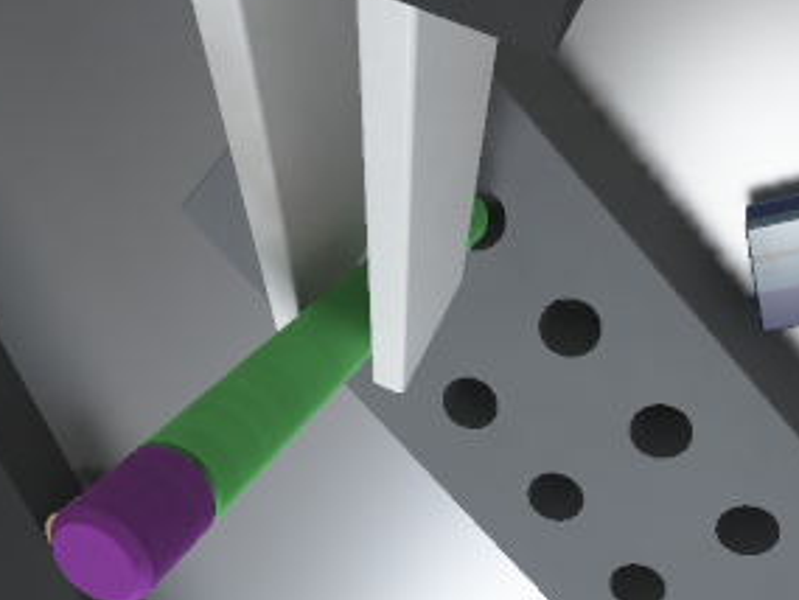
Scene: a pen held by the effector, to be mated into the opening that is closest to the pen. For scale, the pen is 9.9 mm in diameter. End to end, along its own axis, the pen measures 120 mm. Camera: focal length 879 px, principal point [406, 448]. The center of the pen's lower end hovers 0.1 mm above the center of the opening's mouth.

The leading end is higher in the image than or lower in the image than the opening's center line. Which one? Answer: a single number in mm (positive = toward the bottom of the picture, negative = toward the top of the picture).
-4.5
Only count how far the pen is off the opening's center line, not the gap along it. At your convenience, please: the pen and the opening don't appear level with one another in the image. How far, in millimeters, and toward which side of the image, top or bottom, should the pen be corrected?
Toward the bottom, 4.5 mm
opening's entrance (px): [474, 219]
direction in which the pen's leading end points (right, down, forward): [0.33, -0.48, 0.81]
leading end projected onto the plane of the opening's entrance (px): [482, 196]
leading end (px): [482, 196]
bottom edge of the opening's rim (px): [473, 250]
